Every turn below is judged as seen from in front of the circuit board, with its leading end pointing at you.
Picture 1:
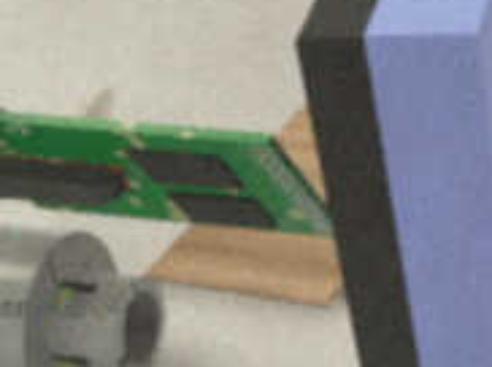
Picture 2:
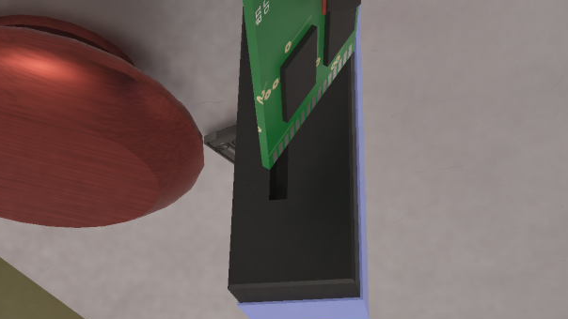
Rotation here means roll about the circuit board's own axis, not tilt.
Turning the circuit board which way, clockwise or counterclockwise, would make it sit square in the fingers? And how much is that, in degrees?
Clockwise, 31 degrees

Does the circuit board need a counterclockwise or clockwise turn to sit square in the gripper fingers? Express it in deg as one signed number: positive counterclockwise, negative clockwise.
-31
